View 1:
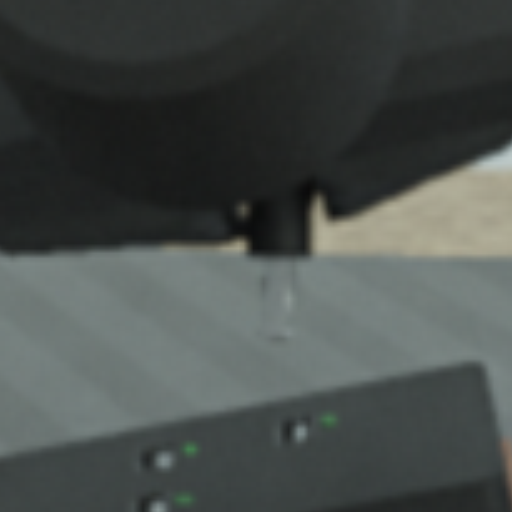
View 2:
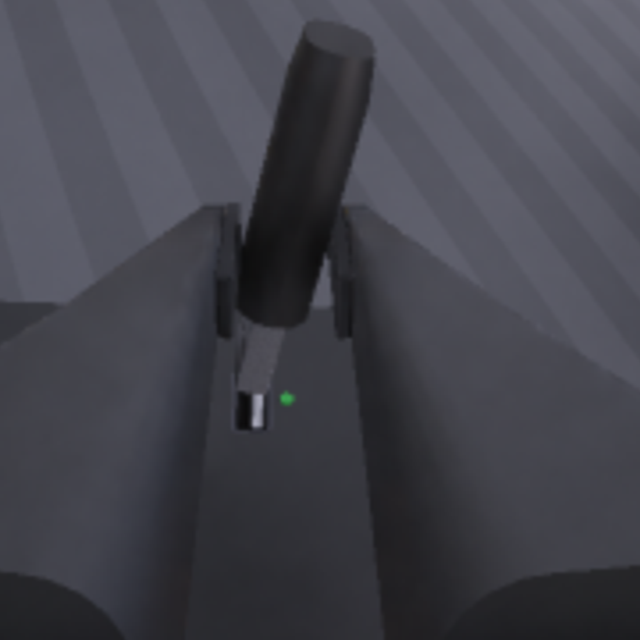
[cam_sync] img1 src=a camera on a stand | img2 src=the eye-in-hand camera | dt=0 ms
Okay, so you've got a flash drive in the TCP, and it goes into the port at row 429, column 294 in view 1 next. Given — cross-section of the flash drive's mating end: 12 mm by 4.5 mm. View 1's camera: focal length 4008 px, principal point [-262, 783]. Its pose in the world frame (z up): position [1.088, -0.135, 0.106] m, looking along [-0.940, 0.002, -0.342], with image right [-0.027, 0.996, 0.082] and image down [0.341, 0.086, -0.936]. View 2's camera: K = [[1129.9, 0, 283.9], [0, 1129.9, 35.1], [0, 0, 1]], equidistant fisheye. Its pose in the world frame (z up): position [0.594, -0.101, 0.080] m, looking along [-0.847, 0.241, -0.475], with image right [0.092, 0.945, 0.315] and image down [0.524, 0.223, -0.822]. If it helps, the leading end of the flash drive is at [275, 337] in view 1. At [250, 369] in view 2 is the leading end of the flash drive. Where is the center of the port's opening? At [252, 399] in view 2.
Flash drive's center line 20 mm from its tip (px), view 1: [281, 204]
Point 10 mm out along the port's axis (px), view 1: [282, 368]
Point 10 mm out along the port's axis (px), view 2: [250, 356]
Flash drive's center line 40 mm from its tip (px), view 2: [320, 112]
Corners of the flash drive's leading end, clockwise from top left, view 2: [235, 343], [265, 349], [266, 397], [233, 391]
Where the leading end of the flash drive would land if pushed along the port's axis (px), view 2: [252, 446]
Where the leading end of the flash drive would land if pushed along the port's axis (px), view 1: [296, 444]

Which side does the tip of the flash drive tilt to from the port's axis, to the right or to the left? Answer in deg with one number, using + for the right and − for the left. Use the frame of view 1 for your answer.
-14.0

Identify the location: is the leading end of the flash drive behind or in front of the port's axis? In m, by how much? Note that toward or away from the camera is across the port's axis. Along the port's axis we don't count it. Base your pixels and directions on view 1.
In front, 0.0095 m

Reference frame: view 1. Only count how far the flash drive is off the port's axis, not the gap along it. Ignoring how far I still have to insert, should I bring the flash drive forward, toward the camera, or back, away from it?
I should bring it back.

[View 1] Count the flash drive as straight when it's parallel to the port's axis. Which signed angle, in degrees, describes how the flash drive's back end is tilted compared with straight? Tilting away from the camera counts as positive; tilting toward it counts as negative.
+12.0°

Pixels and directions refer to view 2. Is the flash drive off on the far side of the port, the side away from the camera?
No

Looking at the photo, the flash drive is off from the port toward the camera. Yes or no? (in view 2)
Yes
